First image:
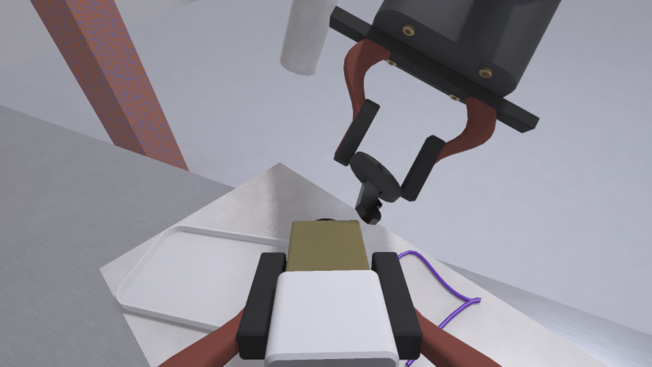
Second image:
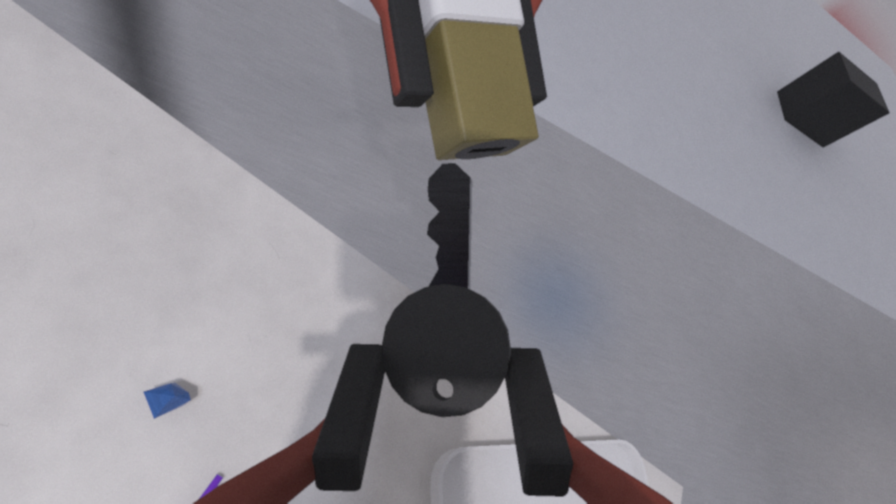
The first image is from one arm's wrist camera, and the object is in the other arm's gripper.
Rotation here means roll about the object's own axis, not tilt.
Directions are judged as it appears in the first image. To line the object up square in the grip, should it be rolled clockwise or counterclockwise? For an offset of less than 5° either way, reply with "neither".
counterclockwise
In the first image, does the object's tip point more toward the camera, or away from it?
toward
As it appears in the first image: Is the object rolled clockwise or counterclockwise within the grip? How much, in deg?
12° clockwise
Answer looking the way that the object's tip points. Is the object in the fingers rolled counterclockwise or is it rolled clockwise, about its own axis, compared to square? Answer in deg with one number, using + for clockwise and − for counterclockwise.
-12
